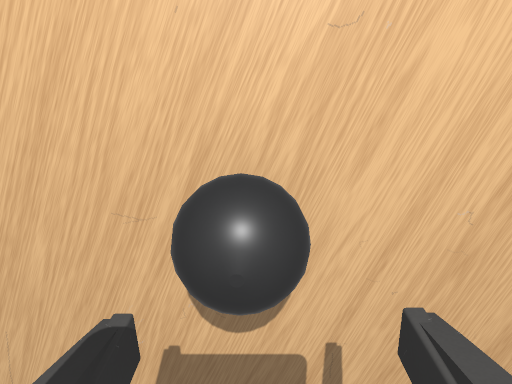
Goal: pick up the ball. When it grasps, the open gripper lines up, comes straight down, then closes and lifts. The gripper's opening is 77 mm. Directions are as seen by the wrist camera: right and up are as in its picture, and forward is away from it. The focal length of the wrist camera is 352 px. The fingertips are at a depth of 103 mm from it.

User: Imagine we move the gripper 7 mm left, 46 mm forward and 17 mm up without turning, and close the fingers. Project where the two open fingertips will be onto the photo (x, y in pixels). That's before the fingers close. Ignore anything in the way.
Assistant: [156, 252] and [337, 248]

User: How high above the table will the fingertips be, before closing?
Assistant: 35 mm

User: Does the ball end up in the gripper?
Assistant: Yes

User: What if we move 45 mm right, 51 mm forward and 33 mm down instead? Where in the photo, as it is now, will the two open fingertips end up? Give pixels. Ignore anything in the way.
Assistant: [278, 364] and [454, 361]

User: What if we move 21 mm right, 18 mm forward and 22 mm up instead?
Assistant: [215, 252] and [439, 247]

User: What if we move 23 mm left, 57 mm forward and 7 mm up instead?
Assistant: [128, 269] and [297, 265]

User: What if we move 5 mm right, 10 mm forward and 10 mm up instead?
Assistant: [163, 292] and [401, 287]

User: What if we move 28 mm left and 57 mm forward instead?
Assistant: [118, 285] and [286, 281]

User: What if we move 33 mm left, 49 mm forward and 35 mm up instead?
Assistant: [99, 209] and [276, 204]

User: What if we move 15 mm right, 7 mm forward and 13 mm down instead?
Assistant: [192, 368] and [437, 364]
